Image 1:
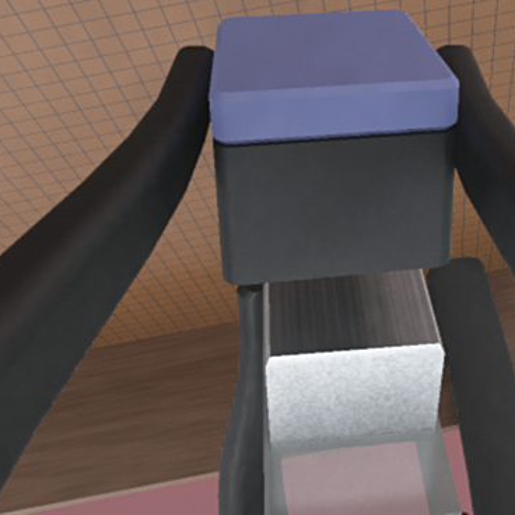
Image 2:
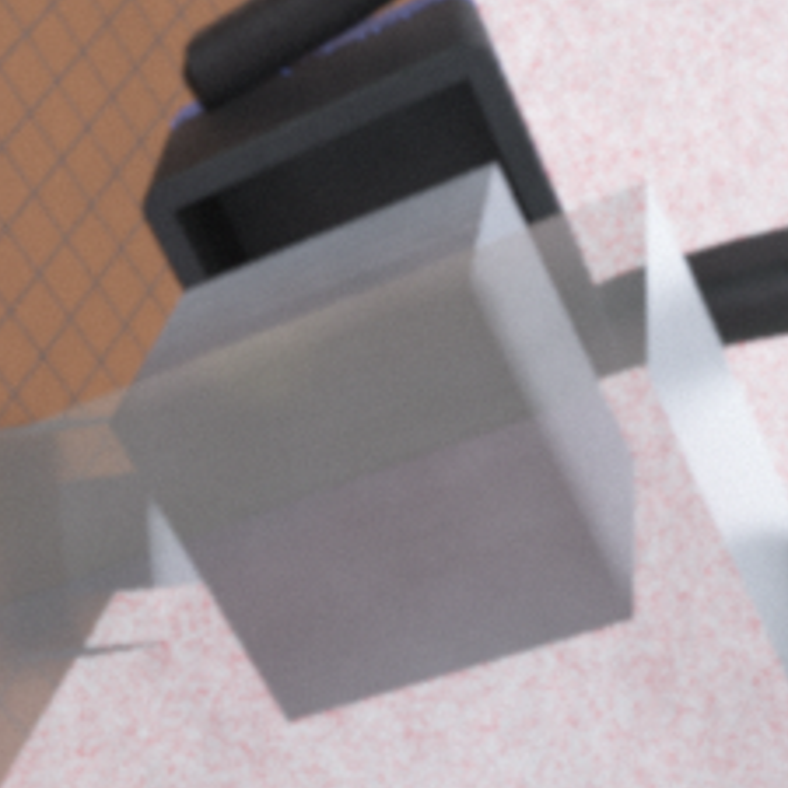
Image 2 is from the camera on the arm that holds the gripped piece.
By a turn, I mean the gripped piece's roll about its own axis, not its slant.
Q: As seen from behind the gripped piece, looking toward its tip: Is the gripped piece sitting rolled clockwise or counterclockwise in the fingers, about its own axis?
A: counterclockwise
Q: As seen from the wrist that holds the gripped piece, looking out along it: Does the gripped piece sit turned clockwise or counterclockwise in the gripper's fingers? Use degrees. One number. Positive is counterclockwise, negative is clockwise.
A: 27
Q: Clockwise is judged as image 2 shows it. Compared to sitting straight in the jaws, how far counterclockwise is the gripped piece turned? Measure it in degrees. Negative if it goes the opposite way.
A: 27
